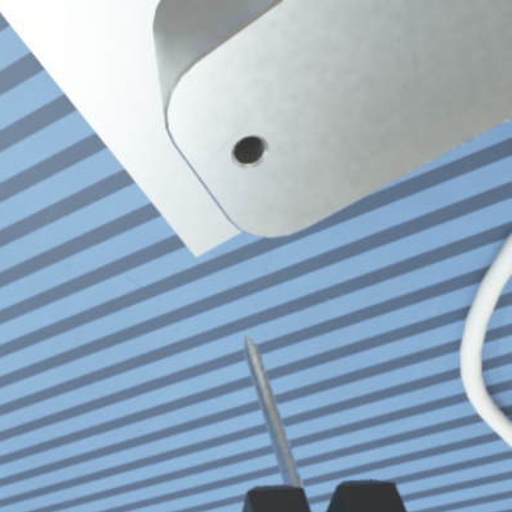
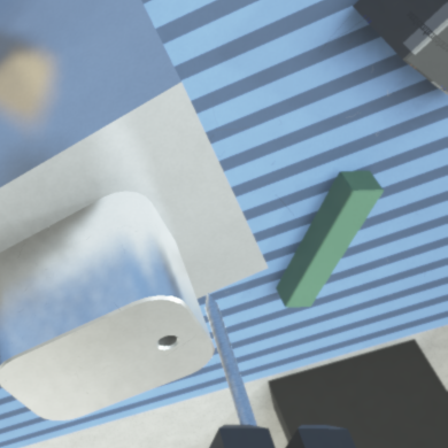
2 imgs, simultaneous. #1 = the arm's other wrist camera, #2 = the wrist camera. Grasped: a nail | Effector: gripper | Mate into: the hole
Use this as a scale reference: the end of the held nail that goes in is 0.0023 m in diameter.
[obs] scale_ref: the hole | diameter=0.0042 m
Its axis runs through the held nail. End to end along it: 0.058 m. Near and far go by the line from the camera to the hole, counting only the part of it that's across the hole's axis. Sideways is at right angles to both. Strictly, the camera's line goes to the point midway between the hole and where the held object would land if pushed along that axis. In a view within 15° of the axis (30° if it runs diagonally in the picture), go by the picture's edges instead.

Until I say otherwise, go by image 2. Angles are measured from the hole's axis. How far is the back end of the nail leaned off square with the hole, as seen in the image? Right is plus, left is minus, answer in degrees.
-3°
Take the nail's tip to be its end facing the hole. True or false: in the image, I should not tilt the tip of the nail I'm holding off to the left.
False
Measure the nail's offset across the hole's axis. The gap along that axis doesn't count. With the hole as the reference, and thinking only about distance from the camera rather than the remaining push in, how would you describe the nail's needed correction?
Further from the camera
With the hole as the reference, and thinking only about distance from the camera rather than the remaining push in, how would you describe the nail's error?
Closer to the camera than the target
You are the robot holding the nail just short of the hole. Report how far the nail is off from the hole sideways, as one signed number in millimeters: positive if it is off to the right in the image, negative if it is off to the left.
+10 mm
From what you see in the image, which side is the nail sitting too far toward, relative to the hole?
The right
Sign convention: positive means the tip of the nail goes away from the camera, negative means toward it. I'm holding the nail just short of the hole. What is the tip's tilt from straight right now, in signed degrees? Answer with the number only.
5
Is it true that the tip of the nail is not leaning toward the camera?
Yes
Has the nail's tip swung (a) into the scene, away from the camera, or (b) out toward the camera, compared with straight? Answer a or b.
a
